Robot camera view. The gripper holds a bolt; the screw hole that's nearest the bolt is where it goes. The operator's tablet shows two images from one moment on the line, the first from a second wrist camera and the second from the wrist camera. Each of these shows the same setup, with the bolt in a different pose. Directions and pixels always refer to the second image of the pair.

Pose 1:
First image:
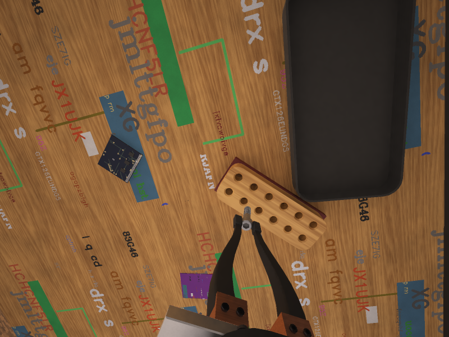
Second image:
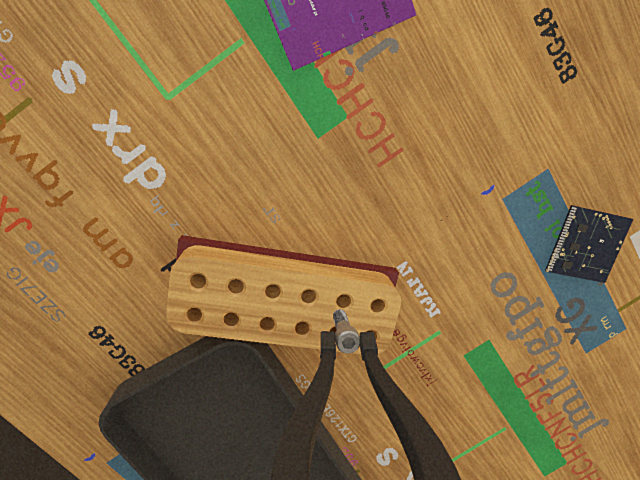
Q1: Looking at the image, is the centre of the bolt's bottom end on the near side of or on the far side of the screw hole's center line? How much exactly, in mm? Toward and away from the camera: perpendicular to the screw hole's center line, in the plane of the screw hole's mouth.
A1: 2 mm to the near side

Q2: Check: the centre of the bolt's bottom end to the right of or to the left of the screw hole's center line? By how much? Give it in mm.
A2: 5 mm left

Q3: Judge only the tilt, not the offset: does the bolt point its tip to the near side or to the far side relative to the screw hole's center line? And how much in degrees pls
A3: 4° to the far side

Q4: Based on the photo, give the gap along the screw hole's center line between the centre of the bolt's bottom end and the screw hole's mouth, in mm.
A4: 17

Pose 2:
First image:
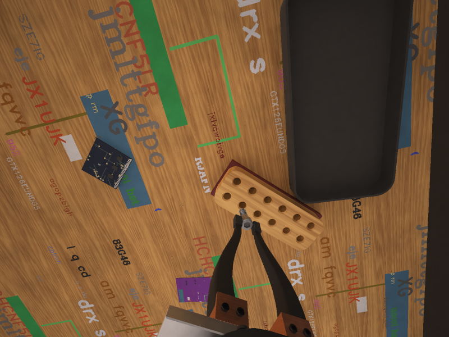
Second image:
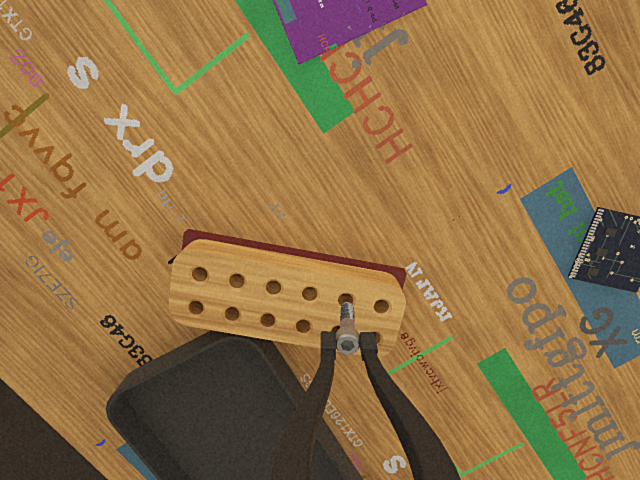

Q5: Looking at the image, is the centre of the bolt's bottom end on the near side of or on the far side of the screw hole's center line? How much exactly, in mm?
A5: 2 mm to the near side

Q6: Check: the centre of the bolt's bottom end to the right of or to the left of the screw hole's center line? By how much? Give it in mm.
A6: 0 mm

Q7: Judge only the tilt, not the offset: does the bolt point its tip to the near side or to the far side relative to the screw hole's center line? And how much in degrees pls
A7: 6° to the near side

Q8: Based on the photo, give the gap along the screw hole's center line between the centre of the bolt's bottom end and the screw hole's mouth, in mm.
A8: 12
